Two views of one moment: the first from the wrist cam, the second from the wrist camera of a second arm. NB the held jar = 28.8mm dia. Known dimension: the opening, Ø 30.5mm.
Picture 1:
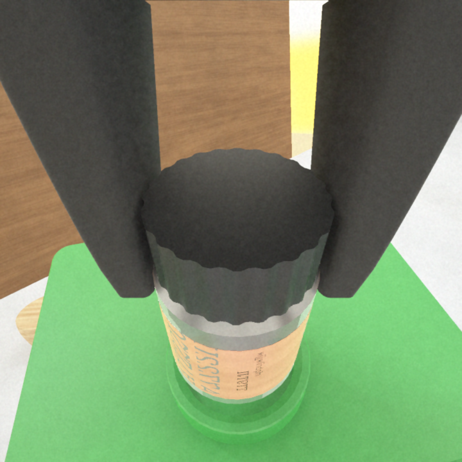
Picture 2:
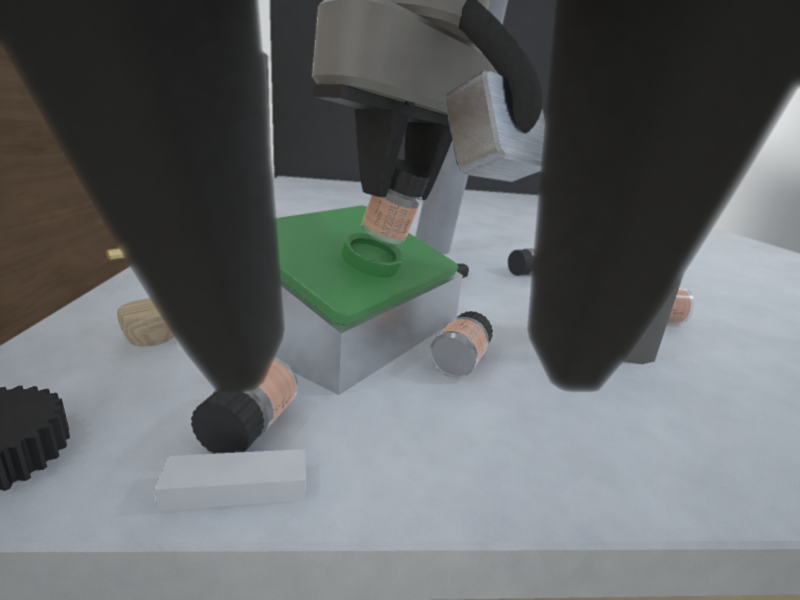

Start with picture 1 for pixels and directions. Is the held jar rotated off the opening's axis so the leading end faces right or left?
Left

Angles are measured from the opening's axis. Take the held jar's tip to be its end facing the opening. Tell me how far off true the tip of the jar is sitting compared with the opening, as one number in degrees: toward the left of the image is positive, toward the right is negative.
2°

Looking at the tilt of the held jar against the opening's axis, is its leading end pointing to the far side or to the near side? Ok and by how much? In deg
0°

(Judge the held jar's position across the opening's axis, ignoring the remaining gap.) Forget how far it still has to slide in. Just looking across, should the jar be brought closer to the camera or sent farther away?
farther away

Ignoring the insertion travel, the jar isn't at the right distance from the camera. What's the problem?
It's too close to the camera.
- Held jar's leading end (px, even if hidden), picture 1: [234, 341]
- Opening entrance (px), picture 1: [237, 351]
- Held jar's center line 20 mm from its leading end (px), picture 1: [235, 293]
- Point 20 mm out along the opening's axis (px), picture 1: [235, 311]
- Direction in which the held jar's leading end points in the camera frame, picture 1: [0.00, 0.72, 0.70]
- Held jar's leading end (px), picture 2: [382, 234]
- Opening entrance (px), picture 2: [374, 247]
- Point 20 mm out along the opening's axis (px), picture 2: [384, 219]
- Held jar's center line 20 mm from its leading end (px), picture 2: [393, 205]
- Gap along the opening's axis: 1.12 cm
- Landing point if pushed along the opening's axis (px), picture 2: [376, 250]
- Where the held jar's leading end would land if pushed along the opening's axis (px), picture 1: [236, 362]

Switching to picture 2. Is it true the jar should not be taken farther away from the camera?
No

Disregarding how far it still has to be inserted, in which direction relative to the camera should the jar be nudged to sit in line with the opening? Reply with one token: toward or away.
away
